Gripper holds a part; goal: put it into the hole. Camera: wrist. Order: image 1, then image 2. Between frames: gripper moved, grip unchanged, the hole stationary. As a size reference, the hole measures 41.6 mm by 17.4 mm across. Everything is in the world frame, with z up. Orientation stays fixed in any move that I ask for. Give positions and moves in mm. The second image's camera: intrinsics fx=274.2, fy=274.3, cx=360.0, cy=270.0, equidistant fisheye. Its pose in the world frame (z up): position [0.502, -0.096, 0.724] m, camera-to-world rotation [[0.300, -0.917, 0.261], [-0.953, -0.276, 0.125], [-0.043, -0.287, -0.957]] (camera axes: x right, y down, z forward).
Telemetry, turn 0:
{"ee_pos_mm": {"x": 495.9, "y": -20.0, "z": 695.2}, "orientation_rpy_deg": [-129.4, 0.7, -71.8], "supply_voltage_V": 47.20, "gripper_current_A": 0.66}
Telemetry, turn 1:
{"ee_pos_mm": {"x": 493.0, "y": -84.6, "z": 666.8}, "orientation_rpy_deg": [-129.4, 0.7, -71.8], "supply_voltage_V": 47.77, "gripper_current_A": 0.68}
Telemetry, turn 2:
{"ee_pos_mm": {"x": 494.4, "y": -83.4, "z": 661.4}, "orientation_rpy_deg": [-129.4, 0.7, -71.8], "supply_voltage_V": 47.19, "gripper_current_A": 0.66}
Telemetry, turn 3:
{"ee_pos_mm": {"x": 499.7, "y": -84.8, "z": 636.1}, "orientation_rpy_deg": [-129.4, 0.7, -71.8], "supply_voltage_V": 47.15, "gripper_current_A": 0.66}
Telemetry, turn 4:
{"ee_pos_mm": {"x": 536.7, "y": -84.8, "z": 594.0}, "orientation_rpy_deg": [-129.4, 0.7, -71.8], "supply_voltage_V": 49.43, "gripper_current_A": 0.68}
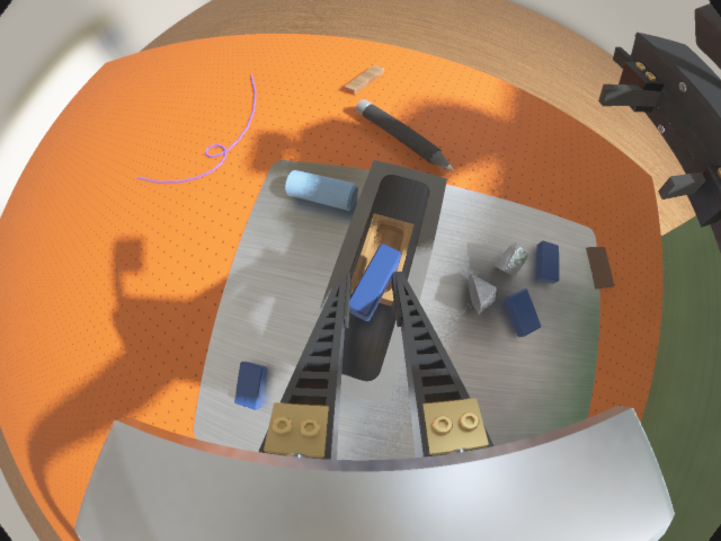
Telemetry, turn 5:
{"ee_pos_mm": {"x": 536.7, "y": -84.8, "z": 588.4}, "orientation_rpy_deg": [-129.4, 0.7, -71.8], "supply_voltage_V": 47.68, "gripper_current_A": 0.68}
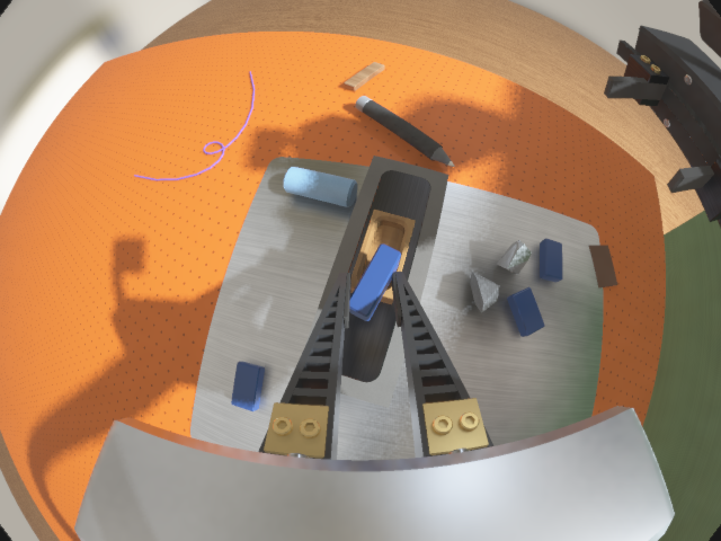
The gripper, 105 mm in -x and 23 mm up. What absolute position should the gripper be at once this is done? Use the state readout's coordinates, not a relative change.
{"x": 431.7, "y": -84.8, "z": 611.4}
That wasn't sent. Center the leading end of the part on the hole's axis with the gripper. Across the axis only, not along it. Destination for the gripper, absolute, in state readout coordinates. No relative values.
{"x": 559.6, "y": -83.5, "z": 588.4}
